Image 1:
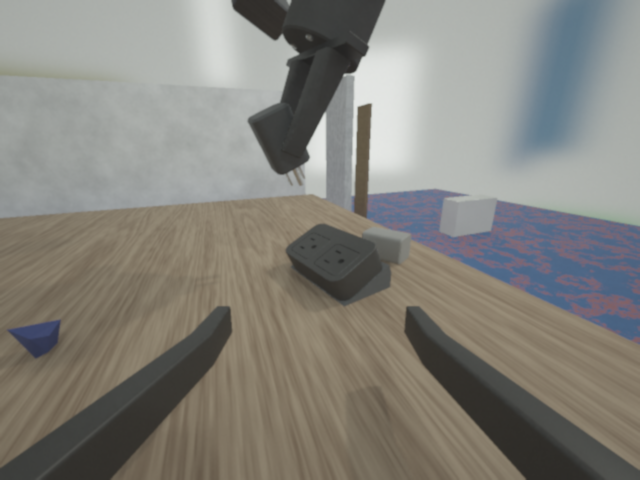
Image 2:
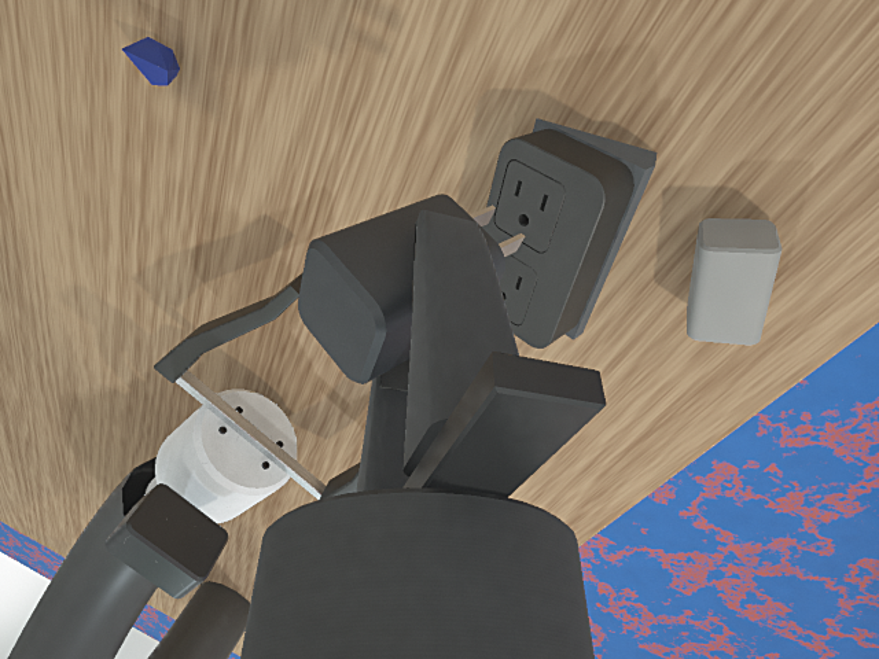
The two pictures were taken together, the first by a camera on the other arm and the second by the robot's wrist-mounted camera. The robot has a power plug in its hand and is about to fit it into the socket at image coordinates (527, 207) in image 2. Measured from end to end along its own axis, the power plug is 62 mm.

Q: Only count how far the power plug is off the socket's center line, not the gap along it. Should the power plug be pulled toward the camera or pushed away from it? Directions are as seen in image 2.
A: pushed
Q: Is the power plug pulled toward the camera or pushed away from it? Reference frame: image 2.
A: pulled
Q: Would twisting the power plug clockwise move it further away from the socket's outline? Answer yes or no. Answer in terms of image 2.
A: Yes
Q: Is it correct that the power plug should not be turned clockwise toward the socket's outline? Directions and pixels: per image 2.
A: Yes
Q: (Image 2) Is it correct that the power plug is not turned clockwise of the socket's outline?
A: No
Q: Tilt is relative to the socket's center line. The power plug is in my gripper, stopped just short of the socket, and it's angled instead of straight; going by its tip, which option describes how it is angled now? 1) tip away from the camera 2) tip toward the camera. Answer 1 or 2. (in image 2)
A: 2
